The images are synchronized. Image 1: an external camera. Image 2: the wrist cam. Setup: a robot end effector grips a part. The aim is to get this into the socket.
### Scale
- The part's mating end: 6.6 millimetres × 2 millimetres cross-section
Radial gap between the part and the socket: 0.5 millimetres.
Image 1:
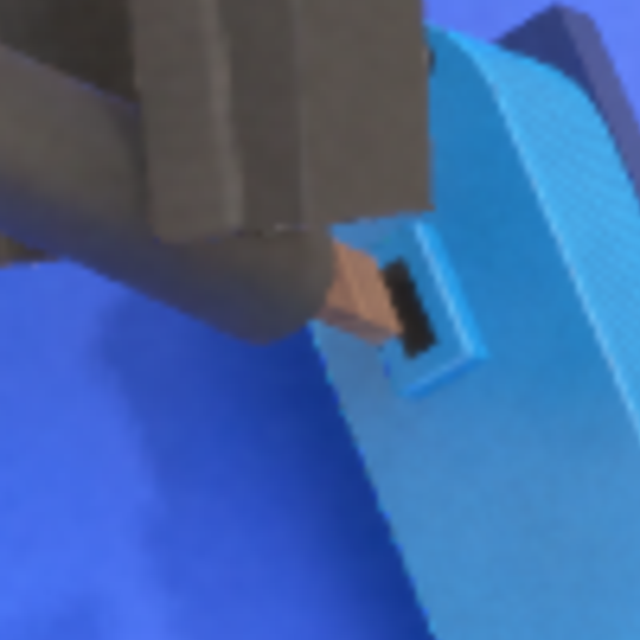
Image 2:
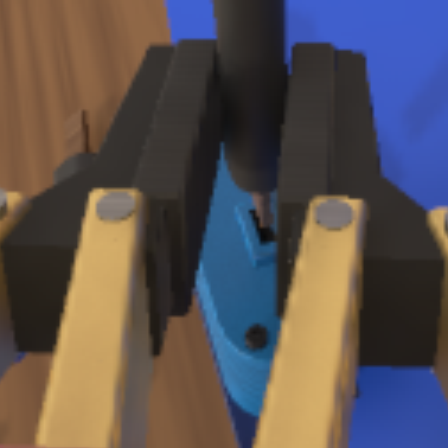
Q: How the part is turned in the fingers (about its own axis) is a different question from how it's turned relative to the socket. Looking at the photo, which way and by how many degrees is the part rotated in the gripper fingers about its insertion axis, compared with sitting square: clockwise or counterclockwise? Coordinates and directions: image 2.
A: counterclockwise, 23°
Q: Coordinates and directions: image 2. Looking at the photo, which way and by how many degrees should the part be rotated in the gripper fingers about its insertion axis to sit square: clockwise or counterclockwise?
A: clockwise, 23°
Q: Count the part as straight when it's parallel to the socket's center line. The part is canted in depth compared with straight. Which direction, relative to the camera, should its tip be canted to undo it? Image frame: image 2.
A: Toward the camera
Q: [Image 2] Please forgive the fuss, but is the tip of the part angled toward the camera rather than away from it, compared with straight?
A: No
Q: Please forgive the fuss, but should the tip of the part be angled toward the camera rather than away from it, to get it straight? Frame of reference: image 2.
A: Yes
